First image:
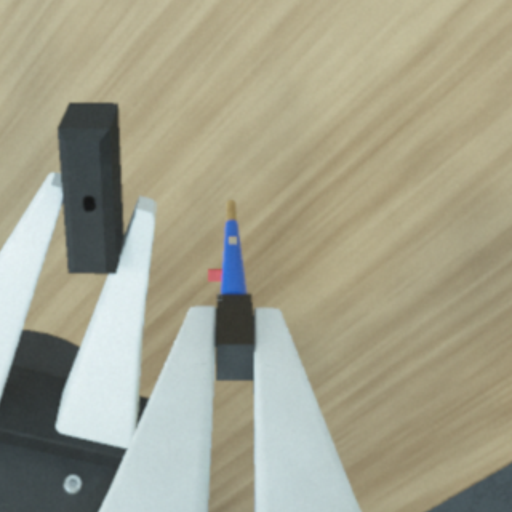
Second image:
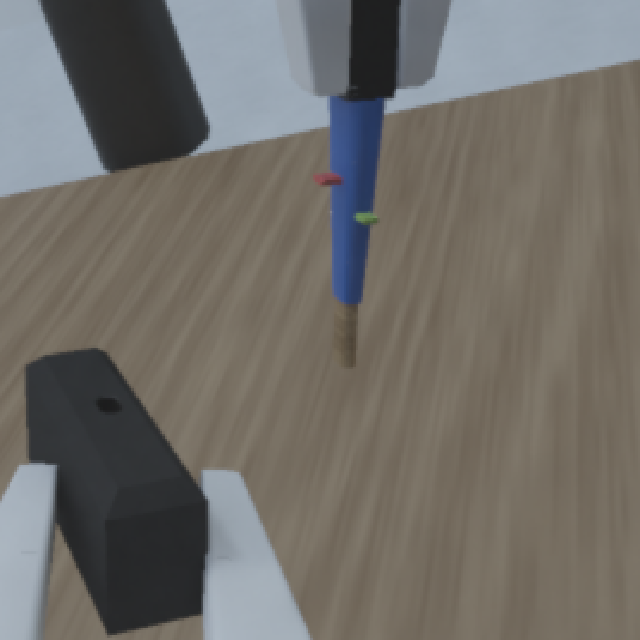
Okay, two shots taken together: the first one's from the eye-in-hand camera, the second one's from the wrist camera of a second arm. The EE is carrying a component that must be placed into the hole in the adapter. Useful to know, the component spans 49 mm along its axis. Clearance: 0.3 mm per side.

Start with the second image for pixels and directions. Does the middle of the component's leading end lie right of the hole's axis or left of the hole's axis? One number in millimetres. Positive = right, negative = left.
30

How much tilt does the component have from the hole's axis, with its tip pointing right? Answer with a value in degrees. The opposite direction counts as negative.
-1

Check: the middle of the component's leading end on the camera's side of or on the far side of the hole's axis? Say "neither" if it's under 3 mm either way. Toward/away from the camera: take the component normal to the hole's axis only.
Far side

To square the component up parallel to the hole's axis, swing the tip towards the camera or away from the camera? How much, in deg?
0°
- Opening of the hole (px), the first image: (89, 204)
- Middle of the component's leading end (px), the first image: (231, 206)
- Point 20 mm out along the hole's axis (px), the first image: (72, 256)
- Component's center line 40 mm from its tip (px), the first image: (234, 325)
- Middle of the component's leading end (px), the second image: (344, 361)
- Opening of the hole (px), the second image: (109, 404)
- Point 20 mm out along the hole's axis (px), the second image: (105, 249)
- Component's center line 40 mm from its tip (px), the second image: (358, 60)
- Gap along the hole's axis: 0 mm
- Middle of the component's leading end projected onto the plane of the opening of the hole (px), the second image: (344, 363)
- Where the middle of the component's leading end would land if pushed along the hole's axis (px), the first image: (231, 206)

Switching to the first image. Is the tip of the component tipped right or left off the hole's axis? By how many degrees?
Left, 1°
